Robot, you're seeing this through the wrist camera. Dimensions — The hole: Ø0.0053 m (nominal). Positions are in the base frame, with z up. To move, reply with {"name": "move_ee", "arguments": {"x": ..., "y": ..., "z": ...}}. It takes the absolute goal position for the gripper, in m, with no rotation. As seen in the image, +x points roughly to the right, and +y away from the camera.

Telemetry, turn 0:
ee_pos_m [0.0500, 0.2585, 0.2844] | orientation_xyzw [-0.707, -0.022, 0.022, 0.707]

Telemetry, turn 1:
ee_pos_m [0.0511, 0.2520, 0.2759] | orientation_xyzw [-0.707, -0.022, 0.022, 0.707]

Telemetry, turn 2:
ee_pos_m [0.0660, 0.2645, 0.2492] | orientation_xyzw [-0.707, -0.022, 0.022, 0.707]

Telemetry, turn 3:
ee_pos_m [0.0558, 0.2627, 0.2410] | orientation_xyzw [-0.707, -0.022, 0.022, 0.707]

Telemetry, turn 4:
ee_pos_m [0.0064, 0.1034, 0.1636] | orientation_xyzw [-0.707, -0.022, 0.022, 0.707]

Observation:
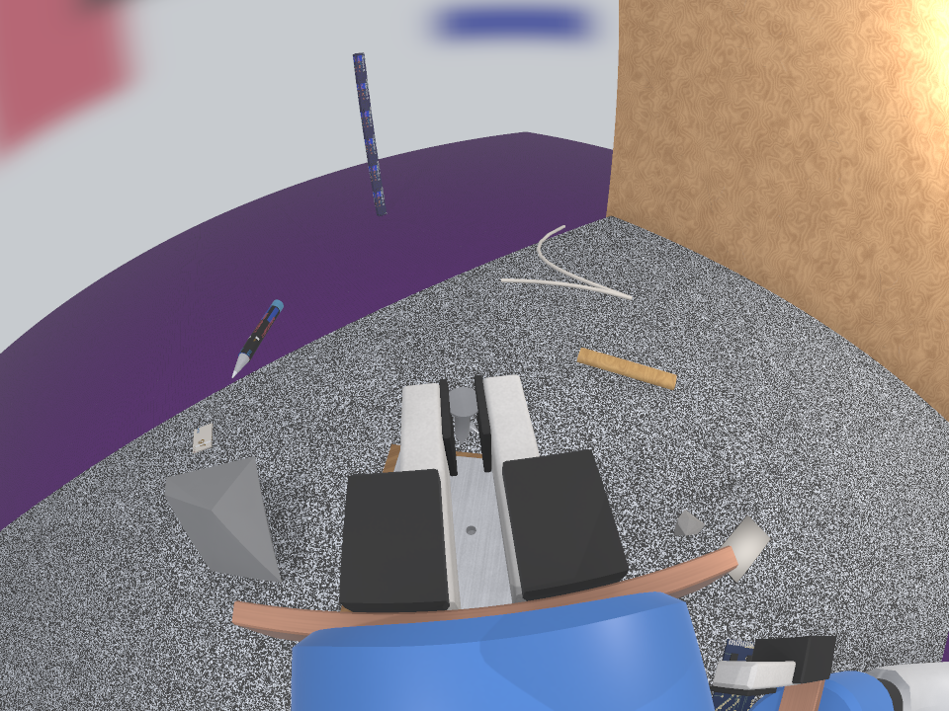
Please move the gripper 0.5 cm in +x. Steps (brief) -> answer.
Now at [0.0064, 0.1034, 0.1636]
Move by [0.0050, 0.0000, 0.0000]
x: 0.0064 + 0.0050 = 0.0114
y: 0.1034 + 0.0000 = 0.1034
z: 0.1636 + 0.0000 = 0.1636
Final answer: {"name": "move_ee", "arguments": {"x": 0.0114, "y": 0.1034, "z": 0.1636}}
